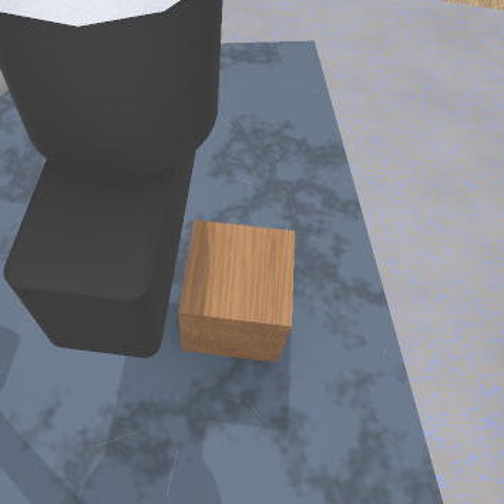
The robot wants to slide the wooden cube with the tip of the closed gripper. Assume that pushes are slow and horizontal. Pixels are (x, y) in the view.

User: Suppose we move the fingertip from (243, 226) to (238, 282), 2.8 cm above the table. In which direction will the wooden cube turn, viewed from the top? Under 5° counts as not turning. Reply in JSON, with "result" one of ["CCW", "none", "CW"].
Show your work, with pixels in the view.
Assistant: In the view, it goes mostly down.
The center of mass is at (236, 292).
The push's line passes through the center of mass.
Pushing down, through the center of mass, slides it with almost no turn.
Answer: {"result": "none"}
